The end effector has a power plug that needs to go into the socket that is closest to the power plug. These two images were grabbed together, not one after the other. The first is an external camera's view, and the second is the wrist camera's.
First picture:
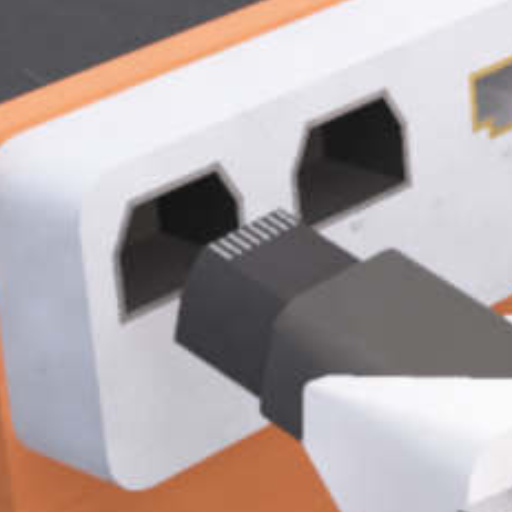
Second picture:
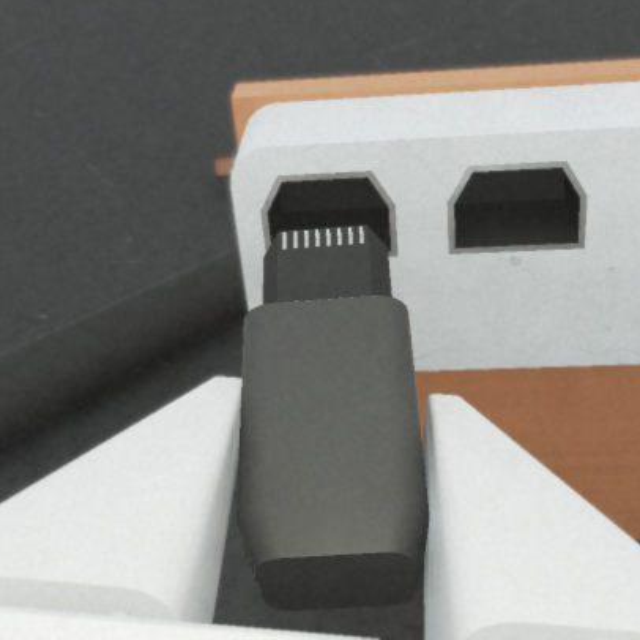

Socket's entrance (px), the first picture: (180, 237)
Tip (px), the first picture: (233, 268)
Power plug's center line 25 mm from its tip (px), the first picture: (379, 364)
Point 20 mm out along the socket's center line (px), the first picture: (288, 273)
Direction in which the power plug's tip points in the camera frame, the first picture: [-0.80, -0.45, 0.39]
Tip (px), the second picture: (326, 256)
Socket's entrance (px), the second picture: (328, 217)
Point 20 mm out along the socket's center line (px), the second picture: (321, 280)
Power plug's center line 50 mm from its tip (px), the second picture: (335, 548)
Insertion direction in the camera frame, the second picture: [0.07, -0.51, 0.86]
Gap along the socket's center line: 9.8 mm
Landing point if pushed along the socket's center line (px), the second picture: (329, 227)
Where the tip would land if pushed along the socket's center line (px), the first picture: (181, 251)
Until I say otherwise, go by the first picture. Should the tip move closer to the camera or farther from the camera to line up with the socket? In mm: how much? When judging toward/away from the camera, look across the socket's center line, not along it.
Closer, 1.1 mm
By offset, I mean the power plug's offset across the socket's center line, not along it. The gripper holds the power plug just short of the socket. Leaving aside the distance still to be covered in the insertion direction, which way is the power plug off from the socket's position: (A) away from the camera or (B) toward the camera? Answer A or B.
A
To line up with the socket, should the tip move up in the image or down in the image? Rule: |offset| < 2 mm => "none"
none
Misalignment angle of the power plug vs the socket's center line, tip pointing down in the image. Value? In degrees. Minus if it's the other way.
-13
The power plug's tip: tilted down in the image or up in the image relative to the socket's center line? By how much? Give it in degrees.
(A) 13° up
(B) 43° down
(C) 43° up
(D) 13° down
A
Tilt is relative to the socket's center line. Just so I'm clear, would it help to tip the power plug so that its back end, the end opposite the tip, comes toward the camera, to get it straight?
Yes
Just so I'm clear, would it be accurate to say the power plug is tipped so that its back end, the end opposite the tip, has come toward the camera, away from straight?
No
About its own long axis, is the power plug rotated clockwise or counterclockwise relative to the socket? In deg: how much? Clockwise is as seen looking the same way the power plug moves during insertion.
0°
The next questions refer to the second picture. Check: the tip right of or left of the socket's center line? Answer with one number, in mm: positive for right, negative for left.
0.4
